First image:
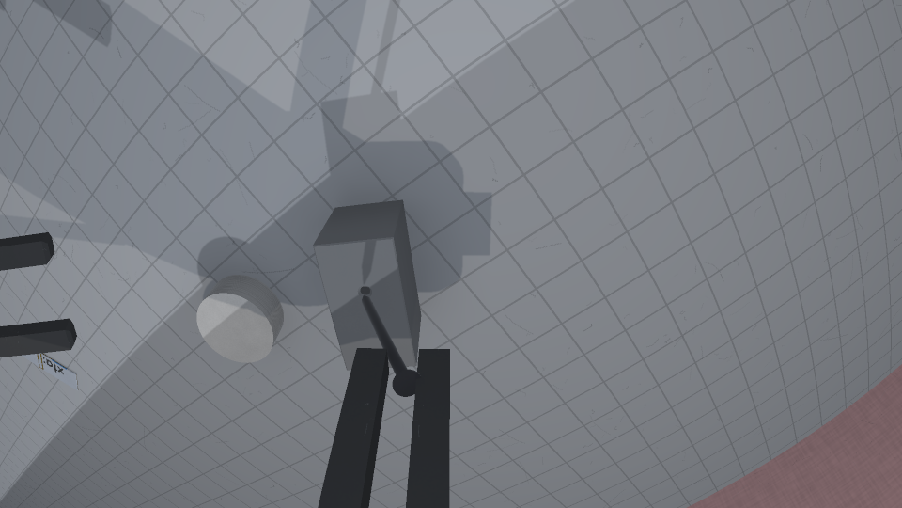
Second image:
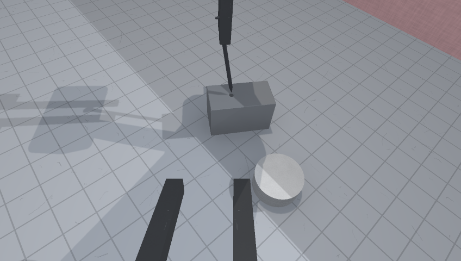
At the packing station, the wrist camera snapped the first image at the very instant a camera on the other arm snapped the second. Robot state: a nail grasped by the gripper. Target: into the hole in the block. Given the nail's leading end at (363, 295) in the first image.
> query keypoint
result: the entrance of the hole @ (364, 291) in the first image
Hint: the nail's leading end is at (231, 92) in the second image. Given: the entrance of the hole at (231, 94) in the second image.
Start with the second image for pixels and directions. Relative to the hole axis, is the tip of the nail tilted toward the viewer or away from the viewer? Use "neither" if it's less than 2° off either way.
Toward
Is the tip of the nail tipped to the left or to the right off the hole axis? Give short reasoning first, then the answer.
Tip at (231, 92)
50 mm back along its center line: (224, 46)
If it were straight, that would be at (234, 54)
The difference has a component of 10.9 px to the left
At about 1.05 px/mm, that's 10.9 / 1.05 = 10.4 mm
Its rear end leans asin(10.4 / 50) = 12° that way, so its tip points to the right
Final answer: Right
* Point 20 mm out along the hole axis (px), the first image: (357, 316)
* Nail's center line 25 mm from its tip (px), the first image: (374, 317)
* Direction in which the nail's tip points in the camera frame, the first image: [-0.34, -0.27, 0.90]
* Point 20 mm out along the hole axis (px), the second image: (232, 81)
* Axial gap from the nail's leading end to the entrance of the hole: 3.4 mm
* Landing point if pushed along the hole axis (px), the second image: (231, 94)
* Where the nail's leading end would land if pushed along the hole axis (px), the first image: (364, 291)
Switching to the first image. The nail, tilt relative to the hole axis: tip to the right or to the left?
Left
